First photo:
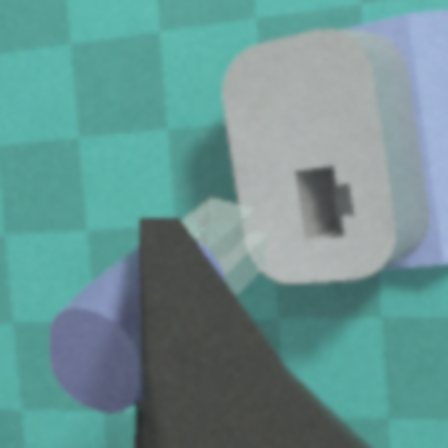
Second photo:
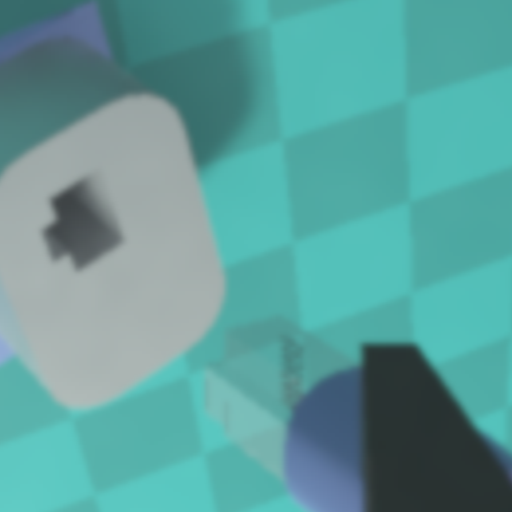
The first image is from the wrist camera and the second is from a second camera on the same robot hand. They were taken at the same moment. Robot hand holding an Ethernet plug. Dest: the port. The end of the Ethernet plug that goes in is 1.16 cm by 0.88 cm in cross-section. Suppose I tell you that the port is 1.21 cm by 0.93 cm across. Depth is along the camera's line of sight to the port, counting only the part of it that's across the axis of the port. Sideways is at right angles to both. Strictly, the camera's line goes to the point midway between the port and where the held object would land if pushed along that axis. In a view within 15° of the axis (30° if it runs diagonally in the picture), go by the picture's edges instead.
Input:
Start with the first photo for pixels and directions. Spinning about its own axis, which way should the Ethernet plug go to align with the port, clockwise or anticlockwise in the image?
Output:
It should go anticlockwise.
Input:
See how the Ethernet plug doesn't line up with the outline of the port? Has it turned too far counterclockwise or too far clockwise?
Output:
clockwise
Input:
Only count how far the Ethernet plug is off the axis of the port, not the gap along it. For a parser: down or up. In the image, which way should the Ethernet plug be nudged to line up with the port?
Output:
up
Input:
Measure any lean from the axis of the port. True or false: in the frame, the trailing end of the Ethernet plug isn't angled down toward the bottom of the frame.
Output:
False
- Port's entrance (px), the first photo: [319, 203]
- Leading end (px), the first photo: [230, 240]
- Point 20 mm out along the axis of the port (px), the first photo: [267, 218]
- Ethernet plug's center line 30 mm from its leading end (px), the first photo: [122, 335]
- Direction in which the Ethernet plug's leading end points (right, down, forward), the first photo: [0.54, -0.36, 0.76]
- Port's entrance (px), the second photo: [88, 221]
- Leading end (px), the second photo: [251, 374]
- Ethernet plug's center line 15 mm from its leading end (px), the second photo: [339, 436]
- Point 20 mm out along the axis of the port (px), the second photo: [183, 310]
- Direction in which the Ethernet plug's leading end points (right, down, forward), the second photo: [-0.55, -0.36, 0.76]
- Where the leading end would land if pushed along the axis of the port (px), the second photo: [80, 214]
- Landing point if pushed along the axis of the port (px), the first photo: [324, 211]
